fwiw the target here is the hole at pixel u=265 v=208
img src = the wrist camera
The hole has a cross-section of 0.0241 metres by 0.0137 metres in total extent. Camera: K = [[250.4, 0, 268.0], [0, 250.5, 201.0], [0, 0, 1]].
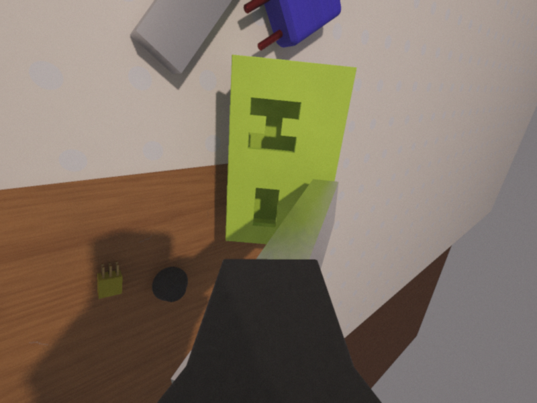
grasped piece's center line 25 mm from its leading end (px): (314, 221)
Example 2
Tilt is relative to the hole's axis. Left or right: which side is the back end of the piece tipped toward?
Left
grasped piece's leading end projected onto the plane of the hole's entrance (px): (320, 195)
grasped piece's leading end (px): (323, 201)
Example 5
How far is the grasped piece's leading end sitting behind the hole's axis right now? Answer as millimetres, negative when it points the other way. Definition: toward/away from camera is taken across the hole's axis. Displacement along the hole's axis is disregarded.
0
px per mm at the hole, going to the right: 1.7
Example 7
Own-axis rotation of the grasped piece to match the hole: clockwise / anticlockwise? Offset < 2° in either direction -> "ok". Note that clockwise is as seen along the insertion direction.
clockwise
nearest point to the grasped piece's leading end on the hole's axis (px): (265, 214)
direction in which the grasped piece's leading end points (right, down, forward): [0.35, -0.36, 0.87]
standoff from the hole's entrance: 9 mm
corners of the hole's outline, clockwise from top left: (255, 187), (279, 189), (275, 227), (252, 225)
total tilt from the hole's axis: 20°
